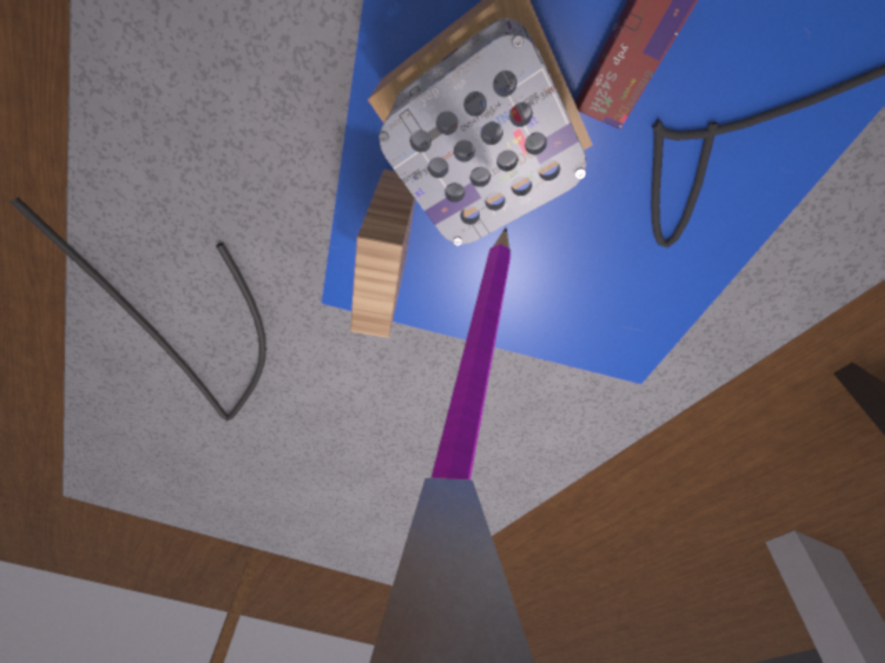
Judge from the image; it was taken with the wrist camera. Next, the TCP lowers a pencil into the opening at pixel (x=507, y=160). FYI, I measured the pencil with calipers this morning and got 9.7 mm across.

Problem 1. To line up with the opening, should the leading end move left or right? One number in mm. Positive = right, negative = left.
4.2
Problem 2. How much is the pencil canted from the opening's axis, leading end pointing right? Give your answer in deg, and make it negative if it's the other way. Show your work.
Leading end at [505, 228]
50 mm back along its center line: [490, 296]
If it were straight, that would be at [513, 297]
The difference has a component of 21.7 px left
At about 2.91 px/mm, that's 21.7 / 2.91 = 7.5 mm
Its tail end leans asin(7.5 / 50) = 9° that way, so its leading end points right
=> 9
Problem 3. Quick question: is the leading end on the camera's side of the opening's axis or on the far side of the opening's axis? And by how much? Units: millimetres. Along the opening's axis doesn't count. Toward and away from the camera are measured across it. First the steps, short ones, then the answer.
Leading end at [505, 228], opening at [507, 160]
Gap along the axis ≈ 34.8 mm
Pushed straight in, it lands at [502, 193]
Its miss has a component of 31.4 px away from the camera
Scale that way ≈ 2.04 px/mm
Offset = 31.4 / 2.04 = 15.4 mm
=> Far side, 15.4 mm
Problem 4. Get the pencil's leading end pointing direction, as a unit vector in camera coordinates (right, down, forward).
[0.21, -0.64, 0.74]
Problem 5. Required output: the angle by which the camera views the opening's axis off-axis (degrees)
21°
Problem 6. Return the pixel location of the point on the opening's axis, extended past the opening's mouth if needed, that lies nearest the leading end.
[511, 192]
